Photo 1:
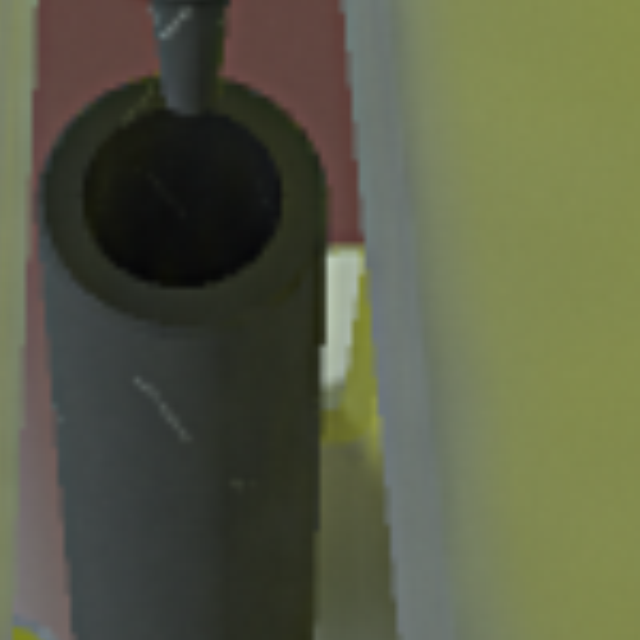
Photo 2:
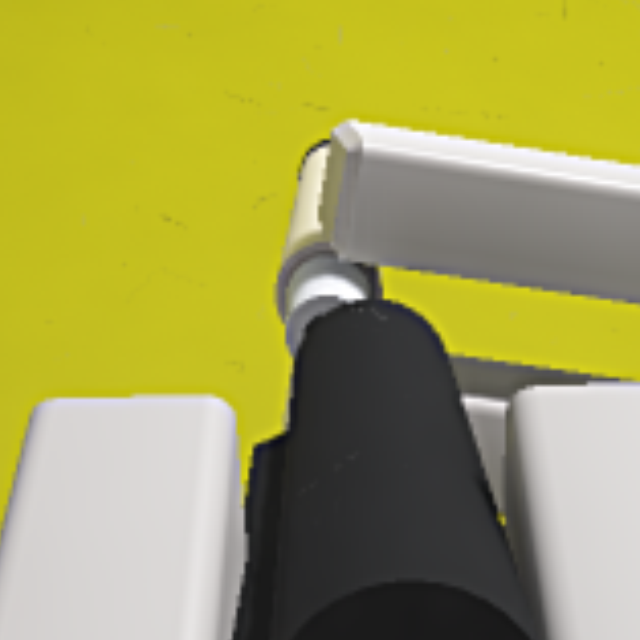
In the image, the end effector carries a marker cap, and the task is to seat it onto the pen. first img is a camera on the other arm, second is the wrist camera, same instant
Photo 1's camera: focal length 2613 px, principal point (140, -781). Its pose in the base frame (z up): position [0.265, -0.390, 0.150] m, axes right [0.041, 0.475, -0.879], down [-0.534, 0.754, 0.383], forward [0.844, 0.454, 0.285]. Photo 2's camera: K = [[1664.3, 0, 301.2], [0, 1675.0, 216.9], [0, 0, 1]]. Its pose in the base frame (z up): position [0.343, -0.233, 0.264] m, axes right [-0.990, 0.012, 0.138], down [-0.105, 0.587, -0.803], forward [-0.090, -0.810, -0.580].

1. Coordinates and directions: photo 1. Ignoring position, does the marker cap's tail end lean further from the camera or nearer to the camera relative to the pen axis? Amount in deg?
nearer, 1 degree
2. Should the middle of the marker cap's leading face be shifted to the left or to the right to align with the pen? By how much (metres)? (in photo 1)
right, 0.0005 m
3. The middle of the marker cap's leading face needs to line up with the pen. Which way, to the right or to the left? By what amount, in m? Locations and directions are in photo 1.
right, 0.0005 m
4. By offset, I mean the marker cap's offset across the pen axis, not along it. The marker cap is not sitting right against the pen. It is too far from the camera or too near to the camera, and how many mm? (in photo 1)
Too near to the camera, by 3.2 mm.
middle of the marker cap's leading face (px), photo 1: (182, 194)
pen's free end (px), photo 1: (191, 90)
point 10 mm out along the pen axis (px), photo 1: (195, 237)
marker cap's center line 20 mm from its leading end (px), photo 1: (189, 468)
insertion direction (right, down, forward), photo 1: [-0.03, -0.79, -0.62]
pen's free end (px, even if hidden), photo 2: (325, 367)
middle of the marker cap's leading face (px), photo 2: (371, 375)
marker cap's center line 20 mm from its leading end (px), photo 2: (381, 459)
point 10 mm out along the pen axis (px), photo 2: (323, 404)
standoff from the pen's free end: 0.0018 m
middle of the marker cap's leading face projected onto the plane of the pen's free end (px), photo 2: (371, 369)
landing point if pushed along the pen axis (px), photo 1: (181, 167)
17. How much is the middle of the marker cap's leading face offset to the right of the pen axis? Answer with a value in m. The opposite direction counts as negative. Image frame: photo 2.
0.0032
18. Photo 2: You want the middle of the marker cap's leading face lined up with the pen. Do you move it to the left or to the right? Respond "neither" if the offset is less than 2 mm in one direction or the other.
left
